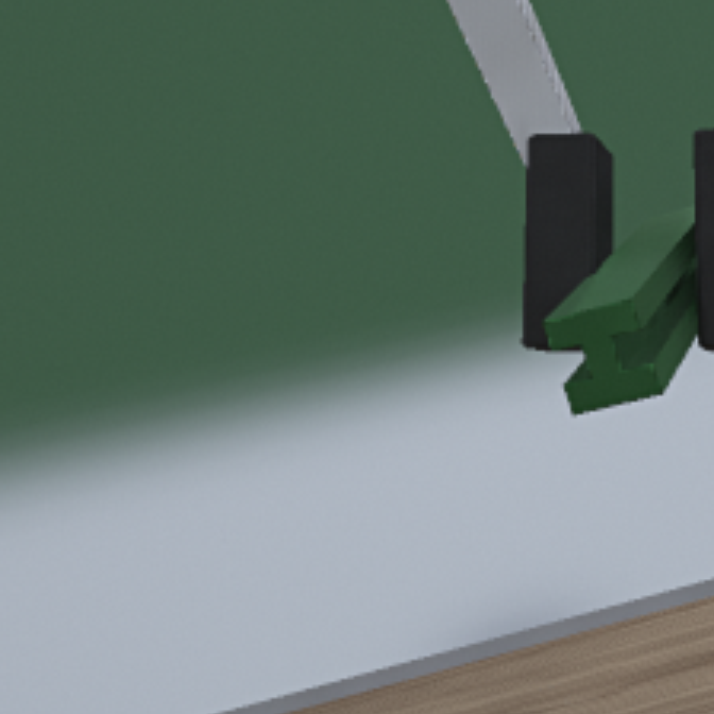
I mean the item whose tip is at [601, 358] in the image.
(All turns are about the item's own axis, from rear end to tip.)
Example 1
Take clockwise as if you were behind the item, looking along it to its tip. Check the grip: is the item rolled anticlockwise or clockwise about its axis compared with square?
clockwise
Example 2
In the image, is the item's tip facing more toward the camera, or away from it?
toward
